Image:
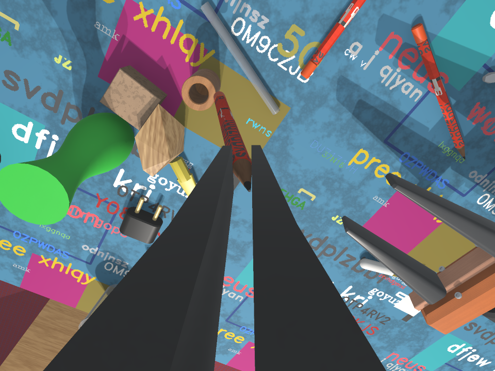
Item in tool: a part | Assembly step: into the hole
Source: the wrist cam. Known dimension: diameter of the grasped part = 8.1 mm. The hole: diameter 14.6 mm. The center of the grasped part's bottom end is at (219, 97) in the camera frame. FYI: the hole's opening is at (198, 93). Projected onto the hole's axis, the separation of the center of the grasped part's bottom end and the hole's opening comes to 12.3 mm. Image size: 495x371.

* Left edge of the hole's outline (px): (188, 93)
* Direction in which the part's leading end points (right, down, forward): [-0.15, -0.47, 0.87]
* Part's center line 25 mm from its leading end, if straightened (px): (215, 105)
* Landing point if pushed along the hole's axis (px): (220, 93)

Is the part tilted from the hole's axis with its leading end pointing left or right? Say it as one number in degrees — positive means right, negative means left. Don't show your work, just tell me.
-9

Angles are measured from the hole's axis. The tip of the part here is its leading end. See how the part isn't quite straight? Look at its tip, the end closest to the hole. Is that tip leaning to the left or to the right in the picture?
Left

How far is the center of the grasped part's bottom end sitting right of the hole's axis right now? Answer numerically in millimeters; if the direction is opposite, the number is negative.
16
